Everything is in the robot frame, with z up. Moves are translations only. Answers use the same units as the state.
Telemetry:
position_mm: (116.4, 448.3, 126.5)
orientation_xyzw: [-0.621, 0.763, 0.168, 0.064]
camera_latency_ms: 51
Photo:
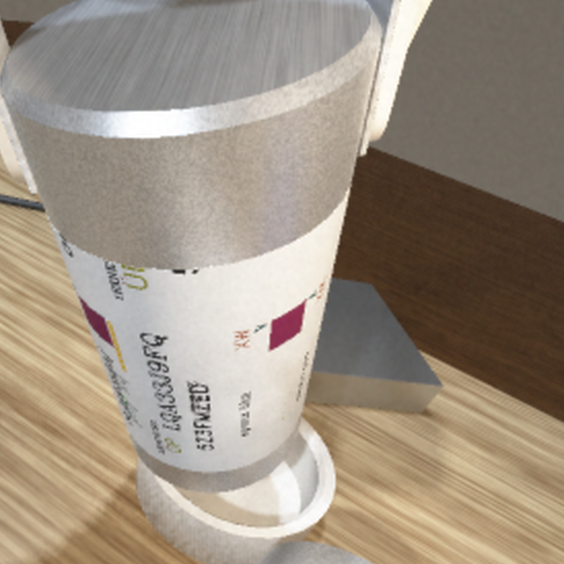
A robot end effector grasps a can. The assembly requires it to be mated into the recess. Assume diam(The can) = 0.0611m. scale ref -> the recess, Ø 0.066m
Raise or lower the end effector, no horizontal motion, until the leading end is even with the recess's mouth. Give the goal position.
(116.4, 448.3, 111.1)
